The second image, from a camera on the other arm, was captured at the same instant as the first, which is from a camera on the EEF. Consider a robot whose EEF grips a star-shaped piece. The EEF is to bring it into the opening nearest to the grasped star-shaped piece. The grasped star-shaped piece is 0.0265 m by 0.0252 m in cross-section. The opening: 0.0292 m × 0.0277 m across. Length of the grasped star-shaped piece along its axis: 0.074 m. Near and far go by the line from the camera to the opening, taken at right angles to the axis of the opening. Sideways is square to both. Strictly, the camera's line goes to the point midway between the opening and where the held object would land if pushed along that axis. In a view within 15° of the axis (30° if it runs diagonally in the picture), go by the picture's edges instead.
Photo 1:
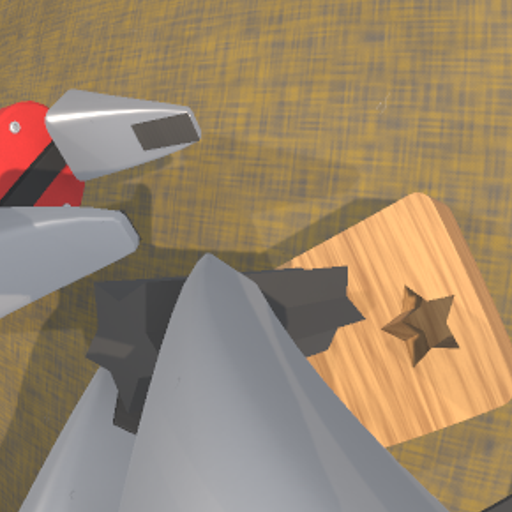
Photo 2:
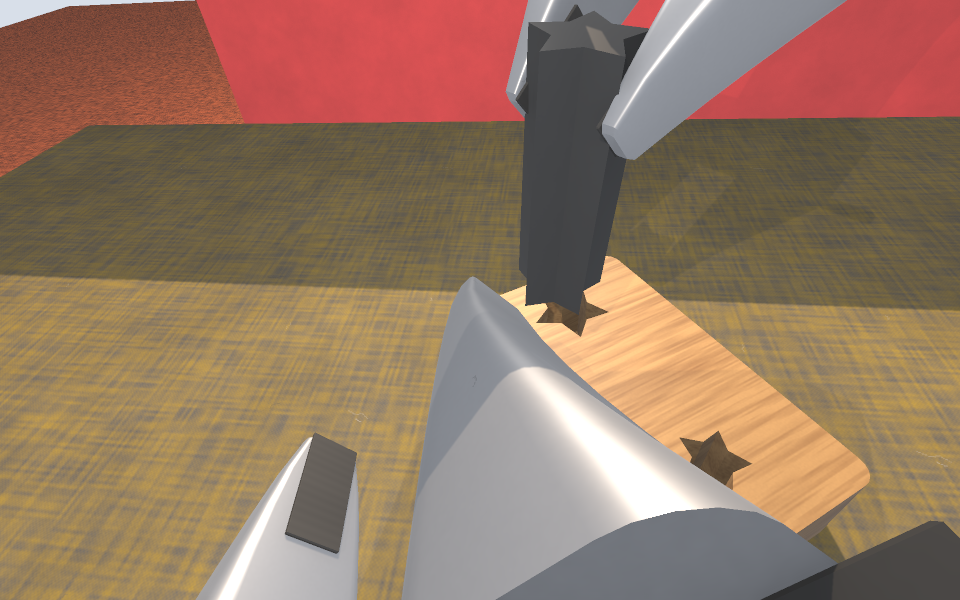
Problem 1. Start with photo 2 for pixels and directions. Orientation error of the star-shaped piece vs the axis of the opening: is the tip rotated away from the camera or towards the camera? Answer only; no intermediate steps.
Away
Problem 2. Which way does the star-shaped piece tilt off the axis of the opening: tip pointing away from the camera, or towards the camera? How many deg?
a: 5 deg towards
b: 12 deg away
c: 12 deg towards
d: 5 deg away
d
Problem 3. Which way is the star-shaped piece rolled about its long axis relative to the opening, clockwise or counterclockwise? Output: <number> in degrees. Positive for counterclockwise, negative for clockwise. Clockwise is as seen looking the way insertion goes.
13
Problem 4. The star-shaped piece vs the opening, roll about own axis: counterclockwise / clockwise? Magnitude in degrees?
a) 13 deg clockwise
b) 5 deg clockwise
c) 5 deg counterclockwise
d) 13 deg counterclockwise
d
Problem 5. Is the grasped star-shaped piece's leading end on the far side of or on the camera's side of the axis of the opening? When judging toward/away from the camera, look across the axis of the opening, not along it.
Camera's side
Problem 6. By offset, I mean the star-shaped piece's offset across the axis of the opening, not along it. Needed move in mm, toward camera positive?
-22.8 mm
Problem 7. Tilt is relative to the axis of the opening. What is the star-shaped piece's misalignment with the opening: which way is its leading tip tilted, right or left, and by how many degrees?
Left, 3 degrees
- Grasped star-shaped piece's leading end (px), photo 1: (325, 304)
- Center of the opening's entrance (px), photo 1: (422, 325)
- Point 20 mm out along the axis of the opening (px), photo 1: (405, 333)
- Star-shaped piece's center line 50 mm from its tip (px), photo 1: (210, 326)
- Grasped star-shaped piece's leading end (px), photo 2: (556, 284)
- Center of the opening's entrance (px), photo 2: (569, 309)
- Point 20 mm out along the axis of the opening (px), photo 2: (572, 270)
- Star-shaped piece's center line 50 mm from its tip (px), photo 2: (574, 140)
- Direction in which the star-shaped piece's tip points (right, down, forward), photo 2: [0.03, 0.68, 0.74]
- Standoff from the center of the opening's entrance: 3.20 cm
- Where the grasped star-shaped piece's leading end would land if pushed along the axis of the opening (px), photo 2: (552, 351)
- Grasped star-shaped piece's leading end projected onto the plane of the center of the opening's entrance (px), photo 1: (363, 296)
